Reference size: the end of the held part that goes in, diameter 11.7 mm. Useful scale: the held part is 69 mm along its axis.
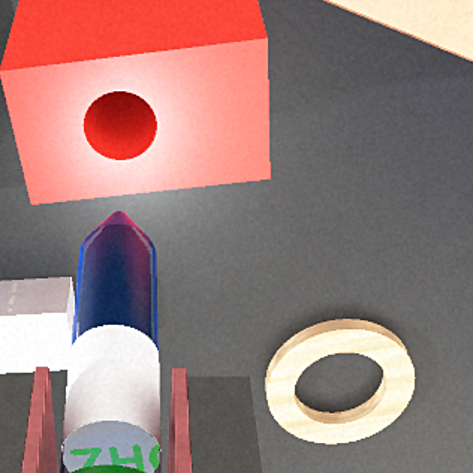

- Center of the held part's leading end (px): (119,219)
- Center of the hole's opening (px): (120,126)
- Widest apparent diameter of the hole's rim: 74 px
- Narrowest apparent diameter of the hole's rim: 69 px
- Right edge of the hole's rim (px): (157,128)
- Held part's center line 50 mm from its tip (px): (111,450)
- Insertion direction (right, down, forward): [0.01, -0.70, 0.72]
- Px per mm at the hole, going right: 5.4
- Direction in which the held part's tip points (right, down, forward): [0.01, -0.70, 0.72]
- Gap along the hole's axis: 31 mm
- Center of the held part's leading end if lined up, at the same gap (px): (116,218)
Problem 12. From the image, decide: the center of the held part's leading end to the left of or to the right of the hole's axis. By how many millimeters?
0 mm
